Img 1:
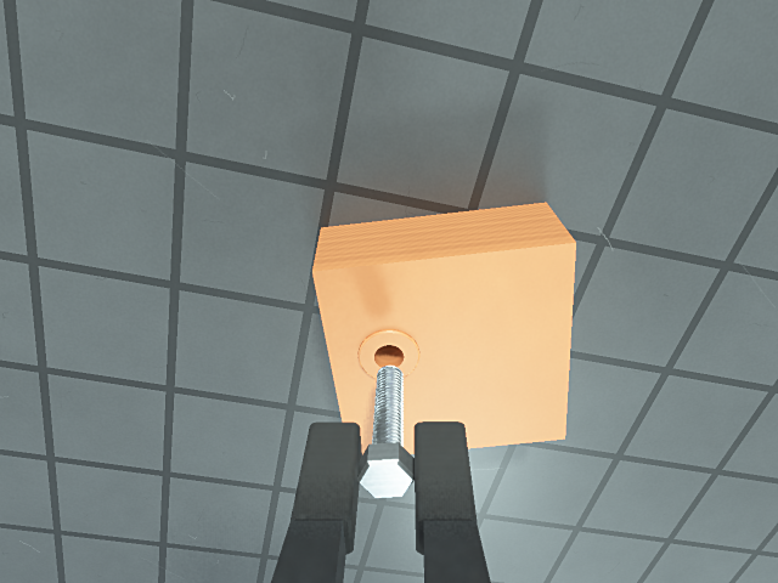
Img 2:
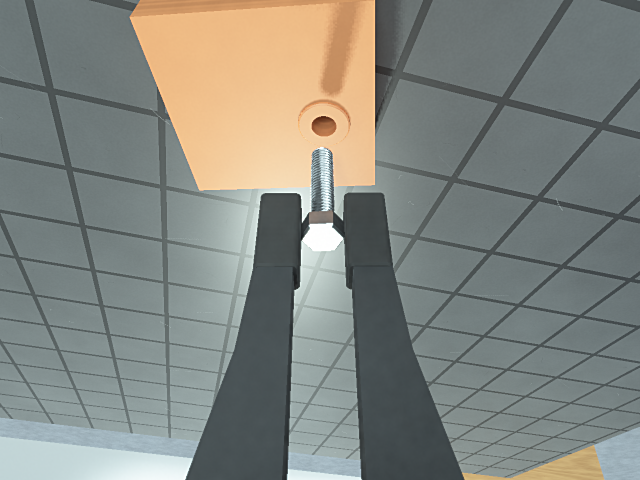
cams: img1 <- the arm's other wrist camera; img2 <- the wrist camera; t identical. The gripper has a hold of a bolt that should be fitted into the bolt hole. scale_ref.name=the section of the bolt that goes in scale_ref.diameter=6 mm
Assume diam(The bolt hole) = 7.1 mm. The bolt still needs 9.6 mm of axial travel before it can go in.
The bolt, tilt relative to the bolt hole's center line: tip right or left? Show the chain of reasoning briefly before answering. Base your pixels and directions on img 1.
Tip at (390, 375)
20 mm back along its center line: (387, 441)
If it were straight, that would be at (392, 440)
The difference has a component of 5.3 px left
At about 5.26 px/mm, that's 5.3 / 5.26 = 1.0 mm
Its back end leans asin(1.0 / 20) = 3° that way, so its tip points right
Answer: right

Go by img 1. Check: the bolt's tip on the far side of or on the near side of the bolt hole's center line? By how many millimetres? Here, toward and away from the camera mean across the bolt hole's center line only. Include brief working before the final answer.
Img 1: tip at (390, 375), bolt hole at (389, 357)
Img 2: tip at (322, 155), bolt hole at (323, 126)
Let g be the gap along the axis, d the offset away from img 1's camera, and s the offset to the right in img 1
s ≈ 0.1 mm
In img 1 it looks 3.9 mm out along the axis: 0.59 g + 0.81 d = 3.9
In img 2 it looks 7.5 mm out along the axis: 0.61 g - 0.79 d + 0.05 s = 7.5
Solving: g = 9.5 mm, d = -2.1 mm
Answer: near side, 2.1 mm
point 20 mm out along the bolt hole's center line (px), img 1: (391, 414)
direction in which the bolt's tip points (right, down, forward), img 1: [0.03, -0.50, 0.86]
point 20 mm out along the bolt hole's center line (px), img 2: (320, 176)
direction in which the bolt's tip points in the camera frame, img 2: [0.00, -0.77, 0.64]
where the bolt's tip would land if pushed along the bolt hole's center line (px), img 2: (323, 132)
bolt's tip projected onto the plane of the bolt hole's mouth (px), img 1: (389, 349)
